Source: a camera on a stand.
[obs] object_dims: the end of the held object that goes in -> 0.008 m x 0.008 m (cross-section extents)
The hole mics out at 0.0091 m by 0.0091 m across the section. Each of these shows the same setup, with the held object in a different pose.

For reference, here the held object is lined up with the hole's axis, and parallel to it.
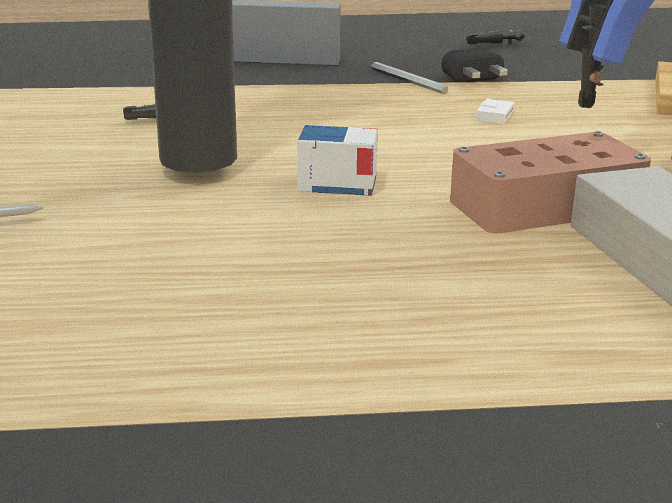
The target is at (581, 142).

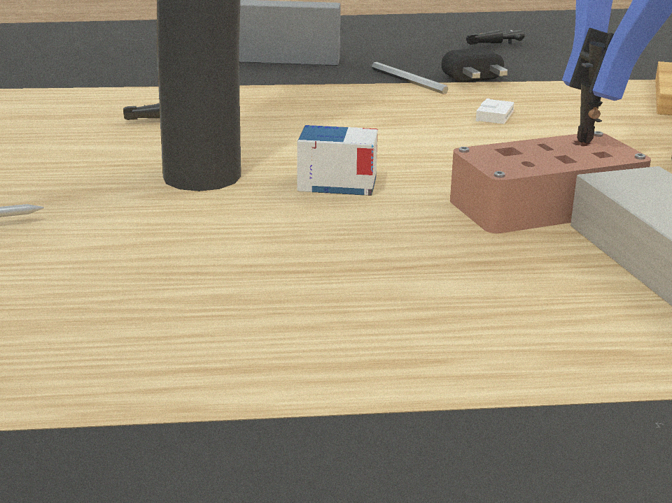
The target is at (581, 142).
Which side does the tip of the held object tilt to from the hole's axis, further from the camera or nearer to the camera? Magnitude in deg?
0°

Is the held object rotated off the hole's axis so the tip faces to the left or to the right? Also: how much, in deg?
Left, 1°

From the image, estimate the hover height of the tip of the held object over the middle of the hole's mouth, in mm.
0.7 mm

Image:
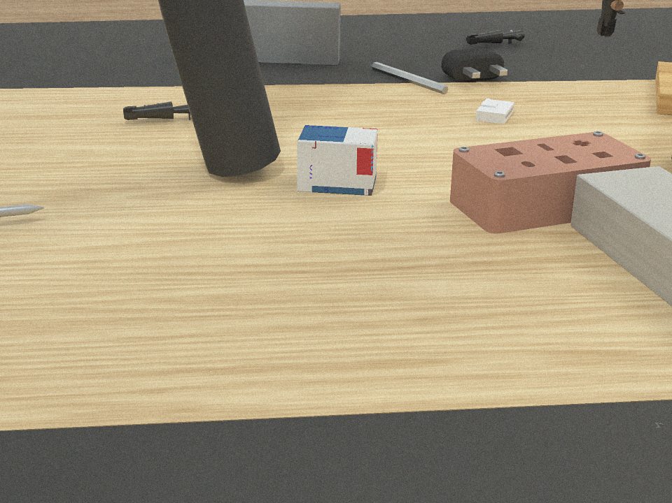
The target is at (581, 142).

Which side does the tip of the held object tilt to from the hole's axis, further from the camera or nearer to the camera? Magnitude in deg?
Further, 5°

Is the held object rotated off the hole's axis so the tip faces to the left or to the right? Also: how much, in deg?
Left, 4°

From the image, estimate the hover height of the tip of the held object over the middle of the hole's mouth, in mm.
57.7 mm

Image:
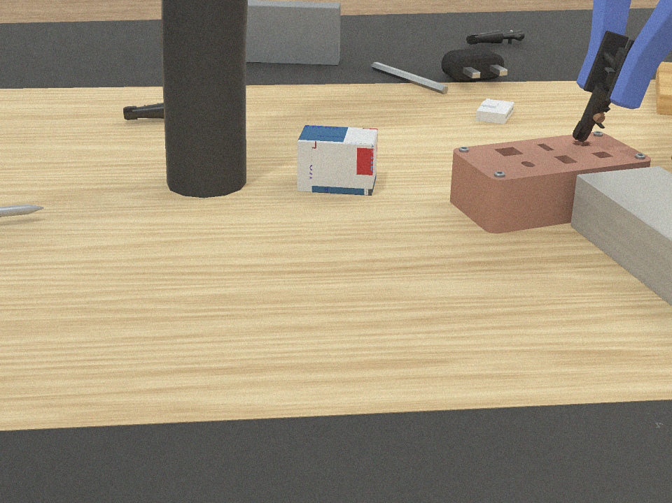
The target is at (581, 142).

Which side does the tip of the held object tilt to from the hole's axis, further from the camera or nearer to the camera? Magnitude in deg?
Further, 8°

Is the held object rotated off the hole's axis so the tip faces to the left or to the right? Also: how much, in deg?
Left, 21°

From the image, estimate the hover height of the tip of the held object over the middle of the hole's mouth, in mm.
3.6 mm

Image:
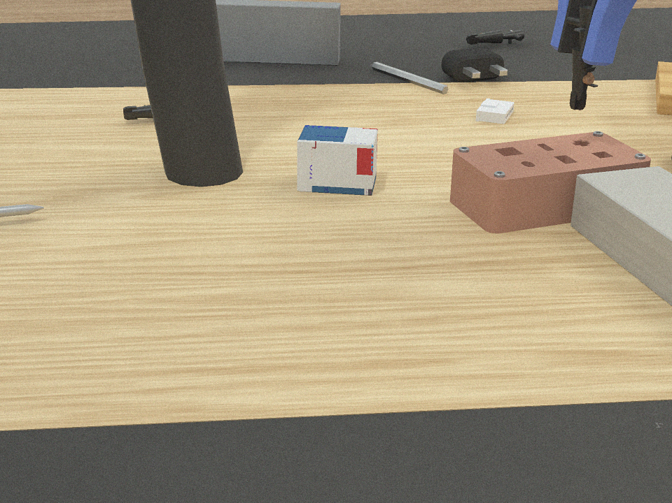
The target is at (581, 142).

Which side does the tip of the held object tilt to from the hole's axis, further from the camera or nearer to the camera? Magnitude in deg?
0°

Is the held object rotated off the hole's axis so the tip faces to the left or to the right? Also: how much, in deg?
0°

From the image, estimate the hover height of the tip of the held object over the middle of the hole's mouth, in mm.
19.4 mm

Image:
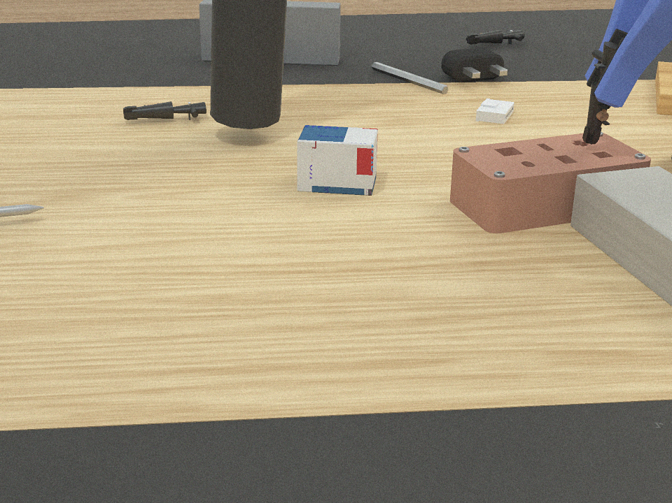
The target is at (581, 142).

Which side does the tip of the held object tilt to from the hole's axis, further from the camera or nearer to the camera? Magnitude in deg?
Further, 4°

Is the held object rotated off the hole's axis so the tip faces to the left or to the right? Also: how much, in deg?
Left, 5°

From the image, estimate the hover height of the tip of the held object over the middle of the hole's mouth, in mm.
4.3 mm

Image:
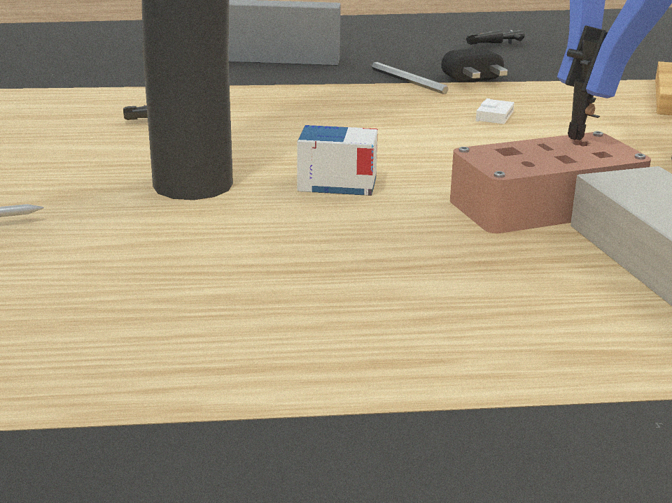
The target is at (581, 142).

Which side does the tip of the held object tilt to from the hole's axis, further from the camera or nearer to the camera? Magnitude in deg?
Nearer, 3°

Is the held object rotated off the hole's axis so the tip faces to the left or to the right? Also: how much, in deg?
Left, 3°

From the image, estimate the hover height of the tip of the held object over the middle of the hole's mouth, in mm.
1.6 mm

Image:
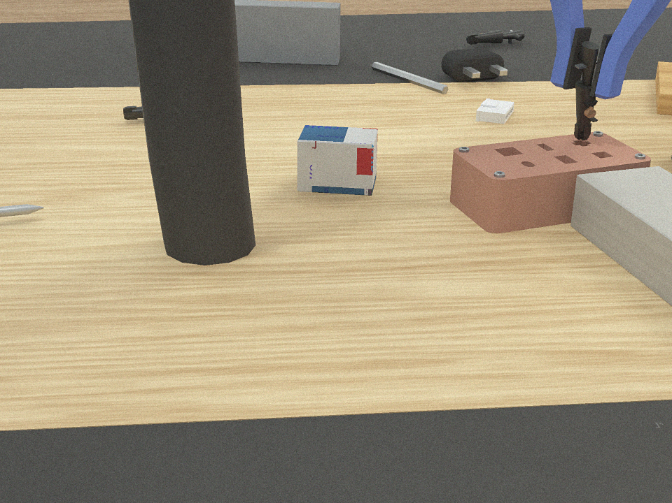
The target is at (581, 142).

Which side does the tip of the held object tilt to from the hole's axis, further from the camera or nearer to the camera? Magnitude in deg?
Further, 9°

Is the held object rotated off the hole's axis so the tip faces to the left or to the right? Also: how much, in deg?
Right, 2°

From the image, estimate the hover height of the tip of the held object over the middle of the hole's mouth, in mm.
1.9 mm
